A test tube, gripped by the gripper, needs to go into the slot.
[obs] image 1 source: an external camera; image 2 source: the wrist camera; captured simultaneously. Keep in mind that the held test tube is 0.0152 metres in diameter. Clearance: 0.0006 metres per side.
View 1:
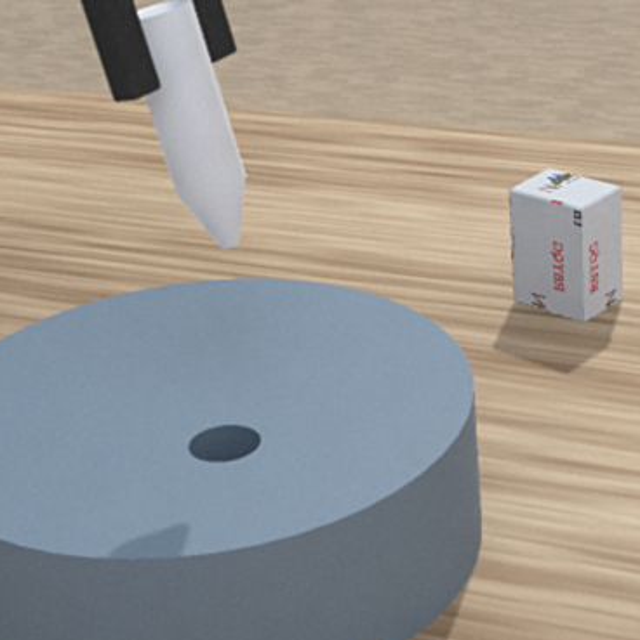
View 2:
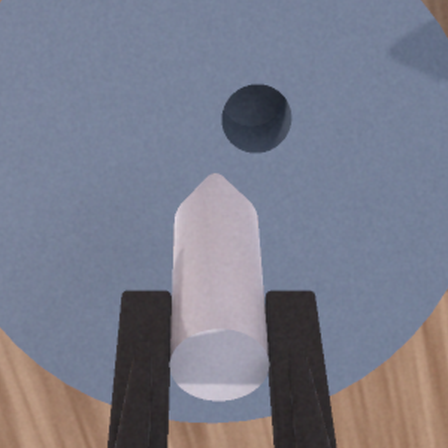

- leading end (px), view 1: (230, 245)
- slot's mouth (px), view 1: (224, 443)
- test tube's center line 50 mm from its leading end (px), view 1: (157, 15)
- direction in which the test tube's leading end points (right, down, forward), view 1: [0.27, 0.88, 0.39]
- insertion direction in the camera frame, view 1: [0.08, 0.84, 0.54]
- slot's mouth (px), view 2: (256, 119)
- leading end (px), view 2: (215, 181)
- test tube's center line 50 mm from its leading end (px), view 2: (219, 360)
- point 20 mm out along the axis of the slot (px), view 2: (261, 144)
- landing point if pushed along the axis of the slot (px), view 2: (213, 119)
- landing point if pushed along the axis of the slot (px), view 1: (254, 423)

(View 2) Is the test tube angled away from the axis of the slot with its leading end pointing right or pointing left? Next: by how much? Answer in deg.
right, 1 degree

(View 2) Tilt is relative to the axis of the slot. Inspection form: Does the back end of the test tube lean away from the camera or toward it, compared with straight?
The back end leans 14° away from the camera.

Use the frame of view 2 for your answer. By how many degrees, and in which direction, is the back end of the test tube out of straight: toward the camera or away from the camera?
14°, away from the camera

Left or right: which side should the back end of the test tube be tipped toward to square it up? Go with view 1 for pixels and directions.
Right

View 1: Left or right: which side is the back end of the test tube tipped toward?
Left
